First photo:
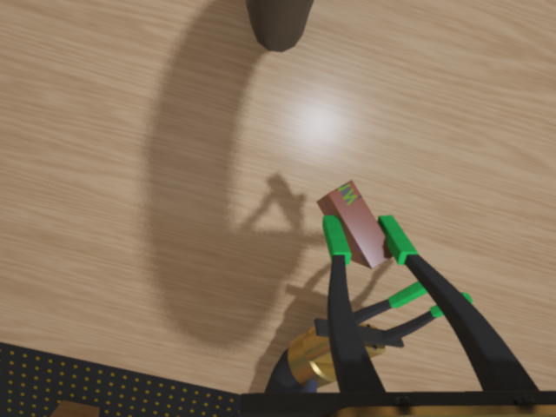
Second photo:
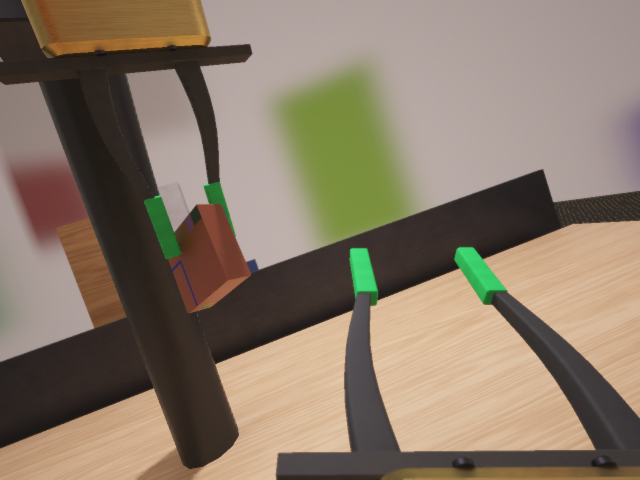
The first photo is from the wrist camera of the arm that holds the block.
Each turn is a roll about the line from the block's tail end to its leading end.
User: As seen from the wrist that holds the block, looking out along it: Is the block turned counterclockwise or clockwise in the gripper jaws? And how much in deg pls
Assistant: counterclockwise, 29°
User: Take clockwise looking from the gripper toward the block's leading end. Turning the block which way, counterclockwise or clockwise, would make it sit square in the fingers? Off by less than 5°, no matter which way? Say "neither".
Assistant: clockwise
